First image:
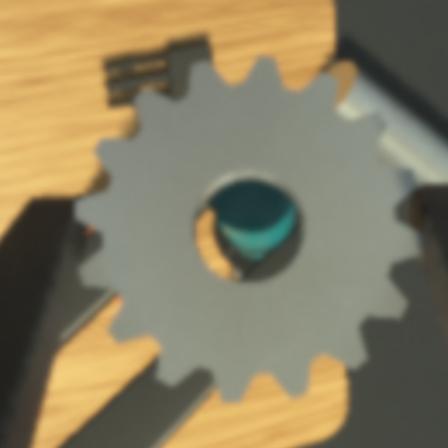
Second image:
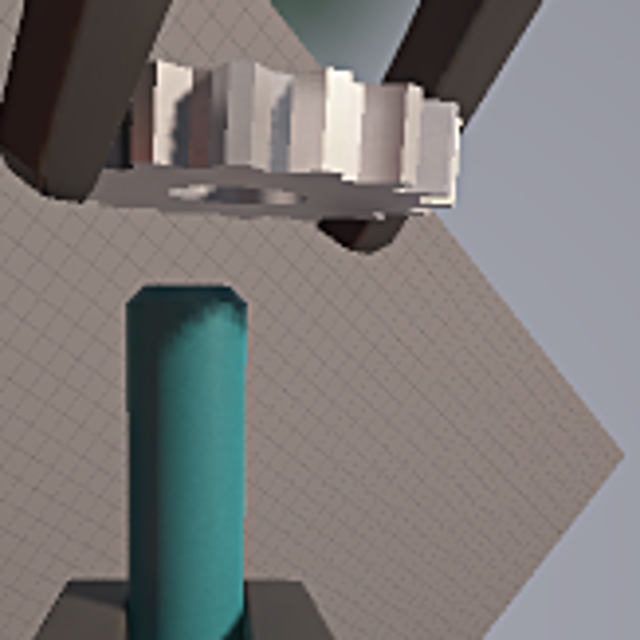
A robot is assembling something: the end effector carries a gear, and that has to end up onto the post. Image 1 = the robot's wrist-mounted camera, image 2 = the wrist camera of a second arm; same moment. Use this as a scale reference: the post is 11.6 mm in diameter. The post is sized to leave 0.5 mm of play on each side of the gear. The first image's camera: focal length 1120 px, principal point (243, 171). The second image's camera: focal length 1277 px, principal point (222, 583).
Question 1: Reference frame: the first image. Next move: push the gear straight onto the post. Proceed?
No. Move the gear 6 mm toward the top of the picture. Then slide it straight on.

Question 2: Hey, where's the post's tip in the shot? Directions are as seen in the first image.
(249, 186)

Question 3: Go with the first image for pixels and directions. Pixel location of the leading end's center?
(249, 230)

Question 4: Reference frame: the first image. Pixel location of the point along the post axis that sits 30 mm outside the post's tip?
(239, 149)

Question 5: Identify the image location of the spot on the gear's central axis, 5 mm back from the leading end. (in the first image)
(248, 228)

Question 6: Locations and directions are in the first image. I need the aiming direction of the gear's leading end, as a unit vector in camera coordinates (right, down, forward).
[0.01, 0.11, 0.99]

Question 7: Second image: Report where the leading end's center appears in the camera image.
(239, 196)

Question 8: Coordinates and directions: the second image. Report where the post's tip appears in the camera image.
(186, 286)

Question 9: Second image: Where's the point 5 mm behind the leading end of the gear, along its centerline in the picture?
(242, 139)

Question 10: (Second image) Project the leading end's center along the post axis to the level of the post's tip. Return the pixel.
(238, 284)

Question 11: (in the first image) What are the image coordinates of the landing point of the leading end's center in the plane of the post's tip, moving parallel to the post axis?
(251, 236)
